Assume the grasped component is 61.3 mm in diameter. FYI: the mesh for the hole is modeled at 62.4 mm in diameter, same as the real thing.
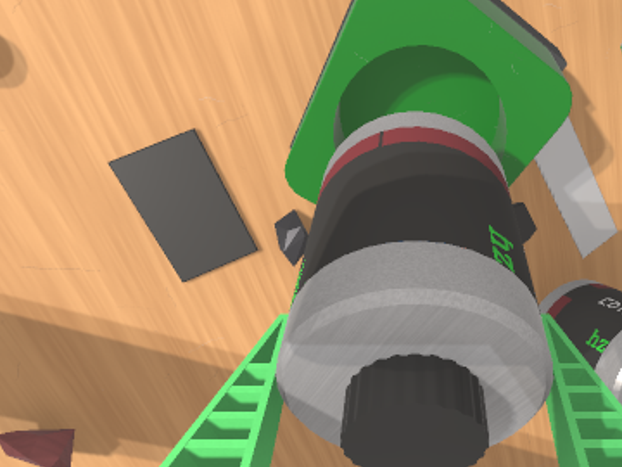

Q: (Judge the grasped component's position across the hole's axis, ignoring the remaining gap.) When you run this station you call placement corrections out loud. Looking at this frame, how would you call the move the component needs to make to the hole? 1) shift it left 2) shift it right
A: 2
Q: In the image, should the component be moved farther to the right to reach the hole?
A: Yes
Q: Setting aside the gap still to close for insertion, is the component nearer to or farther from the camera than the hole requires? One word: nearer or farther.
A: farther
